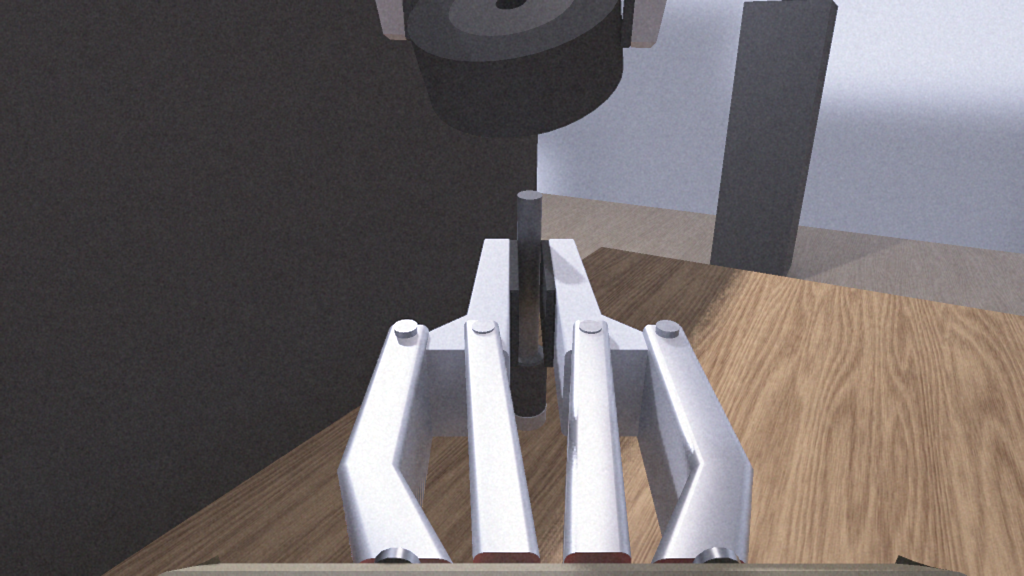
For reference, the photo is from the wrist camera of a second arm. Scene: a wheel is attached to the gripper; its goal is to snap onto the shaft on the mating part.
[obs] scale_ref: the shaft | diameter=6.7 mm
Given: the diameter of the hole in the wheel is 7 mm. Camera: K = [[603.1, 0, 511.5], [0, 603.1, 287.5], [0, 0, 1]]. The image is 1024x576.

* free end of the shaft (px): (529, 194)
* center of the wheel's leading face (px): (525, 79)
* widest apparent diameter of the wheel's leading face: 195 px
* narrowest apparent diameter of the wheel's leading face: 107 px
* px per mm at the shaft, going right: 3.8
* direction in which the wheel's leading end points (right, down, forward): [0.17, 0.62, 0.76]
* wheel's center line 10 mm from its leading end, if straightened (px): (525, 34)
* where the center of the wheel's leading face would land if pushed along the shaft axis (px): (523, 196)
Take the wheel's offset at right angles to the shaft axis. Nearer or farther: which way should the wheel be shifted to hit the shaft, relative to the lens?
Farther
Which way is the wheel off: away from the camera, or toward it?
toward
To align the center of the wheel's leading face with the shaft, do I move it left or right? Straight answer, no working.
right
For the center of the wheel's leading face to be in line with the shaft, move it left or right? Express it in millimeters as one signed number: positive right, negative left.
+1.6
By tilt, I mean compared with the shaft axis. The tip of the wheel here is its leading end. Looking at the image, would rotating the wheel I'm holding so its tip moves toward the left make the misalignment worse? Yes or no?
No
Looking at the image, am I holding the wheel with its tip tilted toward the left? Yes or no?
No
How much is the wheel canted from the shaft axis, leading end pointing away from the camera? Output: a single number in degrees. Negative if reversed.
+21.4
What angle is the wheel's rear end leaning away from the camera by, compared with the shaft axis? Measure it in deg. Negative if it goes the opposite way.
-21.4
